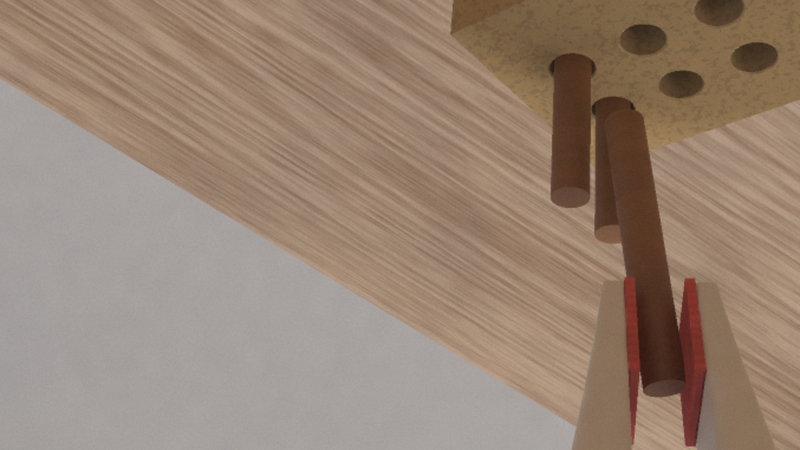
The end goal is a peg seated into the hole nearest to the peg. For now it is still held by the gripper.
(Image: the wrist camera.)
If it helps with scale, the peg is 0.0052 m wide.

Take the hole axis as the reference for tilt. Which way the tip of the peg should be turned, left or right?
It should be turned to the right.
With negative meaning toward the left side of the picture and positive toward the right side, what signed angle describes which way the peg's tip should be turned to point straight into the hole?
+7°
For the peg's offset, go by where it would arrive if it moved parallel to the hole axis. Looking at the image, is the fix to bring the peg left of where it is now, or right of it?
The fix is to bring it right.
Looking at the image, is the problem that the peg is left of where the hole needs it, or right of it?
It's left of it.
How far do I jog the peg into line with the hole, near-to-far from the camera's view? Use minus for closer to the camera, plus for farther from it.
-2.0 mm
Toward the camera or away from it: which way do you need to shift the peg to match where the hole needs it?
Toward
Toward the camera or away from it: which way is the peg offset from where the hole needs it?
Away
